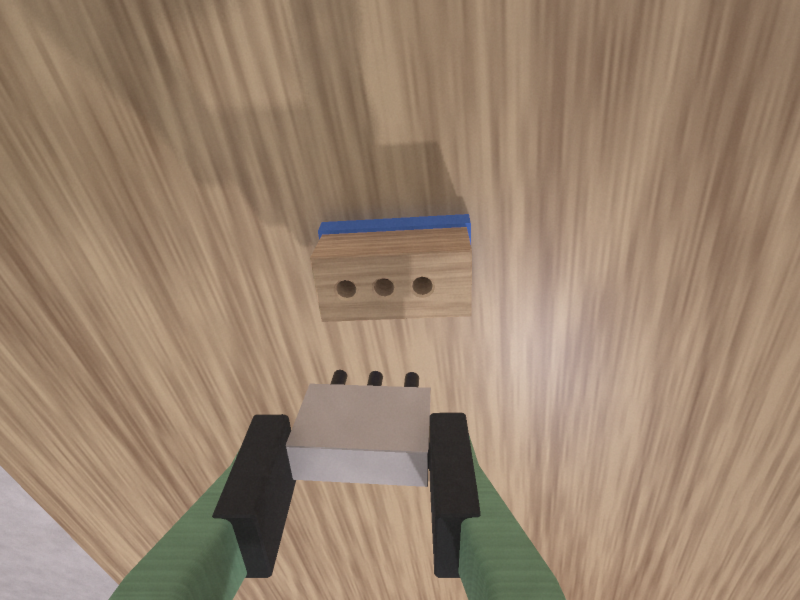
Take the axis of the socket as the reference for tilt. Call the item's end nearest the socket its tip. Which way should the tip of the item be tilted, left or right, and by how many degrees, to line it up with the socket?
Left, 2 degrees

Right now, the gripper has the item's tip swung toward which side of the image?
Right

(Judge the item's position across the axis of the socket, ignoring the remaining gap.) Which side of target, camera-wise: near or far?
Far.

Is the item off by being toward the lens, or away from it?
Away from the lens, 30.0 mm.

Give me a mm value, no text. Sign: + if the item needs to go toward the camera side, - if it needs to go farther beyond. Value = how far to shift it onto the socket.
30.0

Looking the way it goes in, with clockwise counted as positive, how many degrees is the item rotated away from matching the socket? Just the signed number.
+3

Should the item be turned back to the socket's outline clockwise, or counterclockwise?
counterclockwise
